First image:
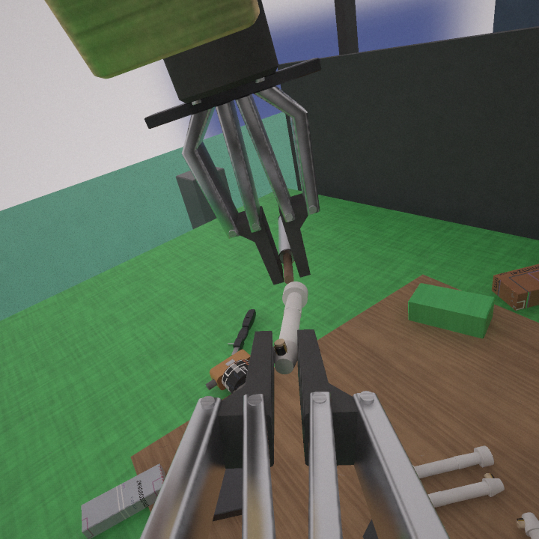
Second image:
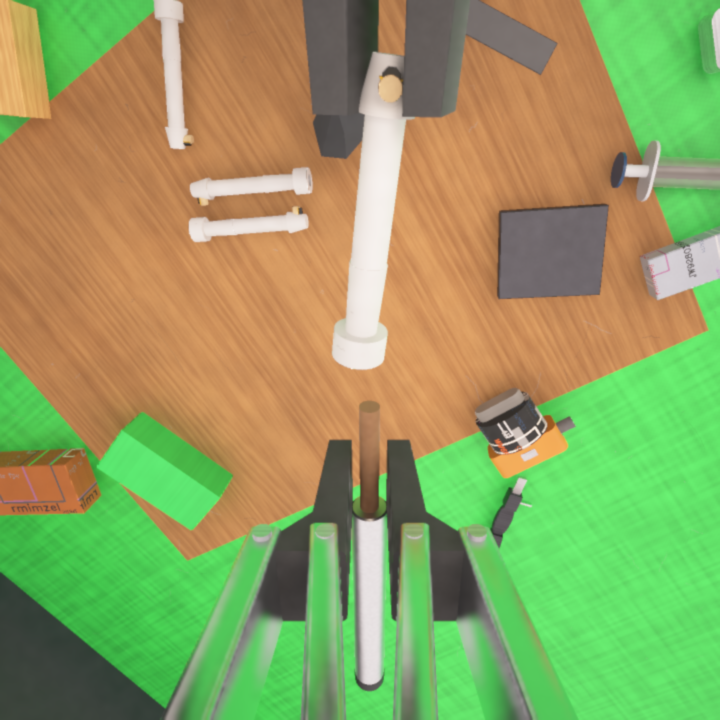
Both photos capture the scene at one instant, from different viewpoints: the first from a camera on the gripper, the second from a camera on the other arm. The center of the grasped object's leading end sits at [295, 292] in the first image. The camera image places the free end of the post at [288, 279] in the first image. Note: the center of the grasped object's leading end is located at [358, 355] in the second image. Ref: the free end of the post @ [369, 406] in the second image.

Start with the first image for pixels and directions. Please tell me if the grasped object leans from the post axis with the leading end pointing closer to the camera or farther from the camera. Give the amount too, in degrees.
farther, 1 degree

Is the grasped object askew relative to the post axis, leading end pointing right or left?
right

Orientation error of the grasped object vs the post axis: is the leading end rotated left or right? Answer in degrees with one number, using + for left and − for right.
-7
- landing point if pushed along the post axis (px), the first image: [294, 281]

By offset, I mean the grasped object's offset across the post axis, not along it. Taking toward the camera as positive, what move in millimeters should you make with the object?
1 mm

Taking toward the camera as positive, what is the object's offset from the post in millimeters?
-1 mm
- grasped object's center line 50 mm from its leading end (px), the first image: [288, 339]
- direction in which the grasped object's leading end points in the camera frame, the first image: [0.11, -0.40, 0.91]
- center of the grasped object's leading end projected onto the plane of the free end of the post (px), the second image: [358, 402]
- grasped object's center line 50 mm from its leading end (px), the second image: [380, 162]

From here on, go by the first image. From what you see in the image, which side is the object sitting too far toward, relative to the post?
The right

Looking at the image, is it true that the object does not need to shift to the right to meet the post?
Yes
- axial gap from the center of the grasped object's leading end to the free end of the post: 15 mm
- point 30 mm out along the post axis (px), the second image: [369, 309]
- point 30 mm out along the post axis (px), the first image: [290, 302]

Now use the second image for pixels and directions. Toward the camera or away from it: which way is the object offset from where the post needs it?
Away
